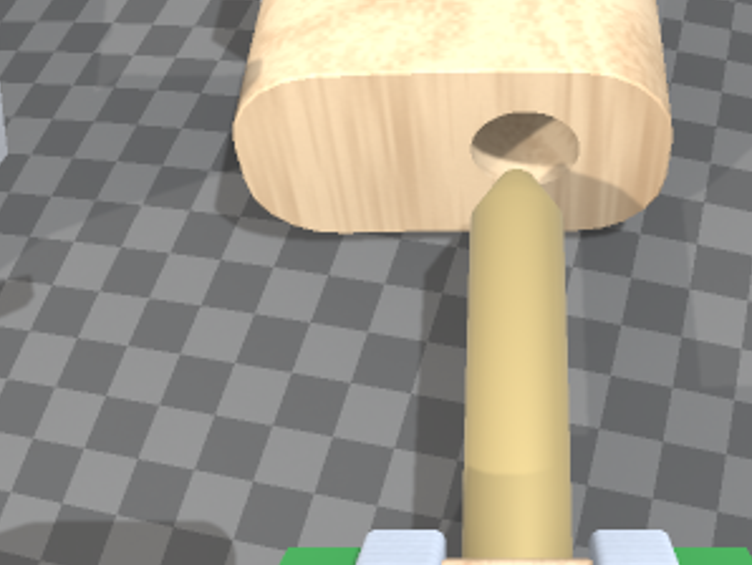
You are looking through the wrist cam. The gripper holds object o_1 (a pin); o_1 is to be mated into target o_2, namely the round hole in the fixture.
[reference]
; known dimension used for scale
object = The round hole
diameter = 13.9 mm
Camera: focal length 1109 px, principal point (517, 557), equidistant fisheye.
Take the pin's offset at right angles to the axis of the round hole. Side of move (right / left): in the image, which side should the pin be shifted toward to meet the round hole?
Right
